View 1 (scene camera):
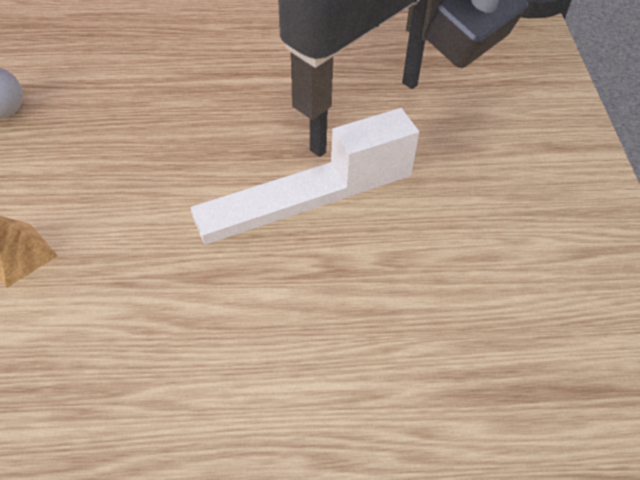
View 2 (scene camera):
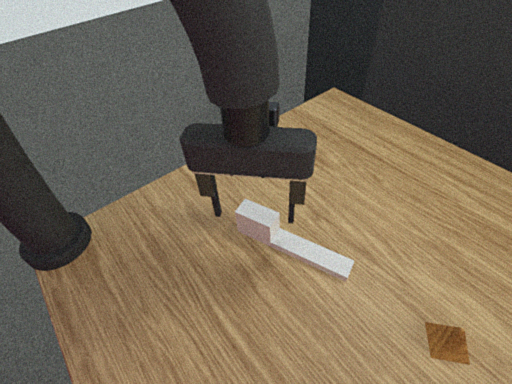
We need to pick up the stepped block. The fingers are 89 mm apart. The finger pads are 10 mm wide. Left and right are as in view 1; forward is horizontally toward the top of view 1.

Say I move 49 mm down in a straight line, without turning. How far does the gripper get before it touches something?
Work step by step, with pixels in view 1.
Path of the gripper's tip: (365, 116) to (361, 164)
Height above the table: 49 mm to 0 mm
After 39 mm, a finger hits the stepped block at (315, 184).
Answer: About 39 mm
